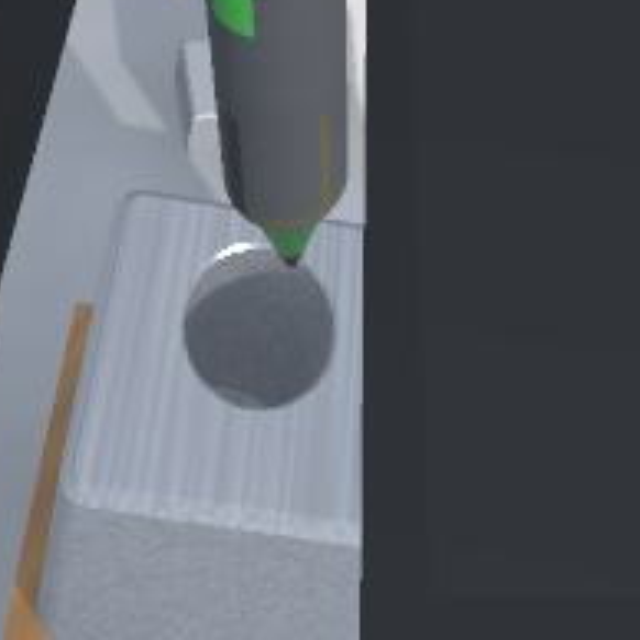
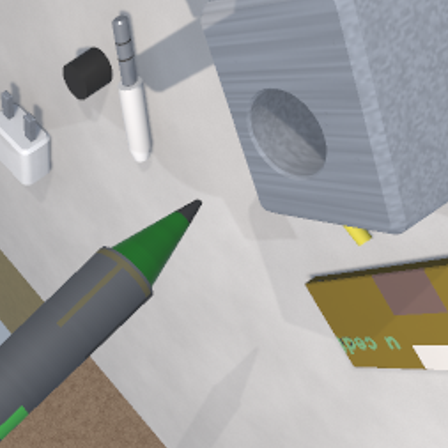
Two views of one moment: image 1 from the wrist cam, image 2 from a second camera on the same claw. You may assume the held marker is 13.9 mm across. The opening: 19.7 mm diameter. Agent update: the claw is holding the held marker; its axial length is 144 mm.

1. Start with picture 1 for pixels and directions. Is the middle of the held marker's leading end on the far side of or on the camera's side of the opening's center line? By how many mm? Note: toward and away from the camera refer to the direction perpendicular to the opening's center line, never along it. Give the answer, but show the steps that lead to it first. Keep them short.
Picture 1: leading end at (291, 261), opening at (259, 322)
Picture 2: leading end at (199, 201), opening at (284, 135)
Let g be the gap along the axis, d the offset away from picture 1's camera, and s the offset to the right in picture 1
s ≈ 1.6 mm
In picture 1 it looks 6.9 mm out along the axis: 0.45 g + 0.9 d - 0.01 s = 6.9
In picture 2 it looks 17.9 mm out along the axis: 0.84 g + 0.44 d - 0.33 s = 17.9
Solving: g = 24.3 mm, d = -4.5 mm
Answer: 4.5 mm to the camera's side
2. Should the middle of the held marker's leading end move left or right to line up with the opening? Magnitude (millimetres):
1.6 mm left
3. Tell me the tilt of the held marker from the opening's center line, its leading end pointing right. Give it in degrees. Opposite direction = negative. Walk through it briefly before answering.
Leading end at (291, 261)
30 mm back along its center line: (282, 115)
If it were straight, that would be at (336, 116)
The difference has a component of 51.2 px left
At about 9.38 px/mm, that's 51.2 / 9.38 = 5.5 mm
Its tail end leans asin(5.5 / 30) = 11° that way, so its leading end points right
Answer: 11
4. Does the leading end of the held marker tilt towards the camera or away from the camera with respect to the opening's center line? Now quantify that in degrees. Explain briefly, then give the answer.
Leading end at (291, 261)
30 mm back along its center line: (282, 115)
If it were straight, that would be at (336, 116)
The difference has a component of 13.1 px towards the camera
At about 8.54 px/mm, that's 13.1 / 8.54 = 1.5 mm
Its tail end leans asin(1.5 / 30) = 3° that way, so its leading end points away from the camera
Answer: 3° away
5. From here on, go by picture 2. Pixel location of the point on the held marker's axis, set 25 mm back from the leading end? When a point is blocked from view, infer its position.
(107, 290)
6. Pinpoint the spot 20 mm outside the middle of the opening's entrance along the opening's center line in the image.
(204, 190)
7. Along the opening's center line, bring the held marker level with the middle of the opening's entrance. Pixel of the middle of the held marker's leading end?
(300, 133)
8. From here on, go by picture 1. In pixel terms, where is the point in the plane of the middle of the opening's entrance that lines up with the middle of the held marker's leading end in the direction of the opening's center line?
(261, 361)
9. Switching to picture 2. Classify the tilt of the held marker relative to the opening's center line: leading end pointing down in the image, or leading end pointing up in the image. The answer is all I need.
up
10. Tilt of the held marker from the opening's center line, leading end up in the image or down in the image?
up
